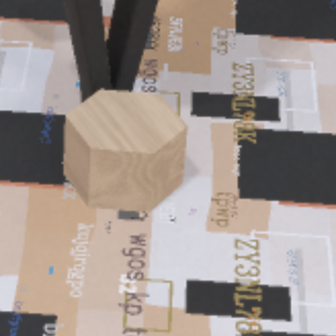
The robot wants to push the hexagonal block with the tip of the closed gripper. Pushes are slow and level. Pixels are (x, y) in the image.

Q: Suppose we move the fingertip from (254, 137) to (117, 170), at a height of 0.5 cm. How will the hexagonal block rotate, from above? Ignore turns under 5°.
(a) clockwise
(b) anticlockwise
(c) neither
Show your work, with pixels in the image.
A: In the image, it goes mostly left.
The center of mass is at (124, 150). Projected to the push's height, it's at (123, 169).
The push's line passes through the center of mass.
Pushing left, through the center of mass, slides it with almost no turn.
Answer: c
